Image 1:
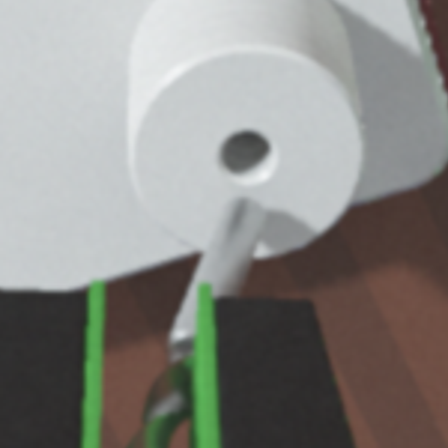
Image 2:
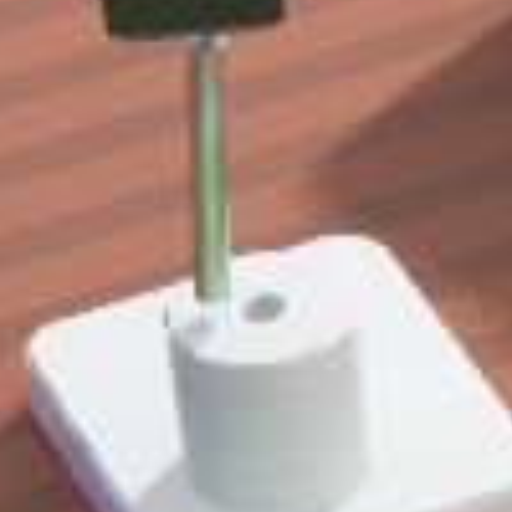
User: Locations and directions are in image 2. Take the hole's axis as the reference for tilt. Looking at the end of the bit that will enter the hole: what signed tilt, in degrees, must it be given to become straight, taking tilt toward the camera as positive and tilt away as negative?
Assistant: -10°
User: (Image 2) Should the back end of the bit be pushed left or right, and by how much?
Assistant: Left, 5°
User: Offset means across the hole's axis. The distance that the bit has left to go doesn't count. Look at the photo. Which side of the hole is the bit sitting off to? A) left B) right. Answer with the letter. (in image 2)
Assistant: A
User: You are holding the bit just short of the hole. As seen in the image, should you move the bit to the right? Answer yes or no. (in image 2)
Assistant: Yes
